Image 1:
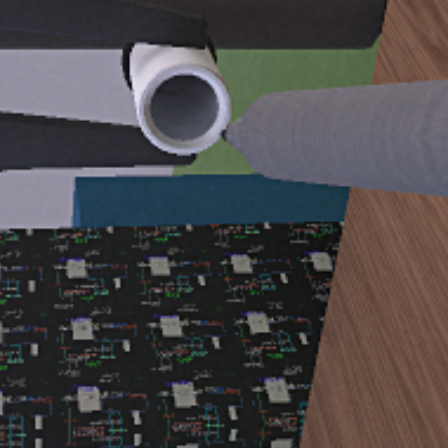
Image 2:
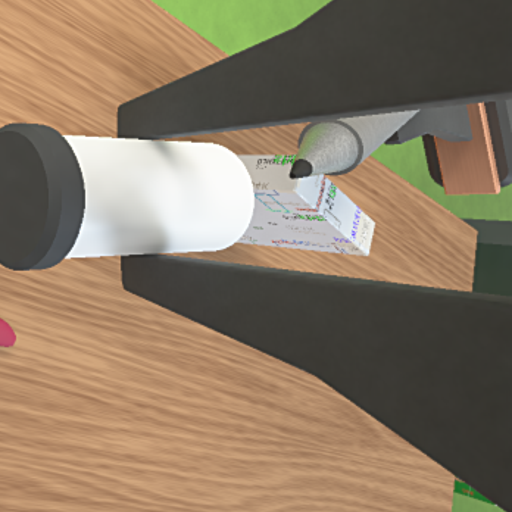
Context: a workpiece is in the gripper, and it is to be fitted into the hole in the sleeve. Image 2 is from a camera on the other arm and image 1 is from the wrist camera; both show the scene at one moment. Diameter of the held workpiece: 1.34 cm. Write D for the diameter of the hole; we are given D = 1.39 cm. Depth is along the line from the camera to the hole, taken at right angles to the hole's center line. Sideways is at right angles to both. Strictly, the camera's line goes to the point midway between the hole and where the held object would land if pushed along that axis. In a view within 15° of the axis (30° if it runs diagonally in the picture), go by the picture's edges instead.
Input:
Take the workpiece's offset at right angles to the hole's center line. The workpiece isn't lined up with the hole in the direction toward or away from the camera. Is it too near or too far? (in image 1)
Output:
Too near
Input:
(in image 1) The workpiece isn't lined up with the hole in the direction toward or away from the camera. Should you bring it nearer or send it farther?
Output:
Farther
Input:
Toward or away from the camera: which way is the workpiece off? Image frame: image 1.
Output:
Toward the camera
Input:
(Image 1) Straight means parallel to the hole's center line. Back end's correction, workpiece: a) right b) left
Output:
b
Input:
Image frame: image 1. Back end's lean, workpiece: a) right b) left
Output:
a
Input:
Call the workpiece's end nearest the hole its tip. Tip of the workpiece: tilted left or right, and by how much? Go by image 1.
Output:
Left by 19°
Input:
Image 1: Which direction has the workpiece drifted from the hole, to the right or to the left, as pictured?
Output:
It has drifted to the right.
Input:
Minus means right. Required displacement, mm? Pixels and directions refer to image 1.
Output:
5.1 mm
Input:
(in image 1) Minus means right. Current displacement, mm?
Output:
-5.1 mm
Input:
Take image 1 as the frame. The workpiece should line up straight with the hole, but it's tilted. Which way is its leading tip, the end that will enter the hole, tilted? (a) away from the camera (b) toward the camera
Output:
a
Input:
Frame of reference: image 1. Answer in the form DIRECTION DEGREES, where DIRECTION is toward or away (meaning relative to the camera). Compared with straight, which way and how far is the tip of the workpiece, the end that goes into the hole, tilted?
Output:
away 11
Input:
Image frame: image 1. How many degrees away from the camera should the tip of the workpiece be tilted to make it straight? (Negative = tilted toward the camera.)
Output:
-11°
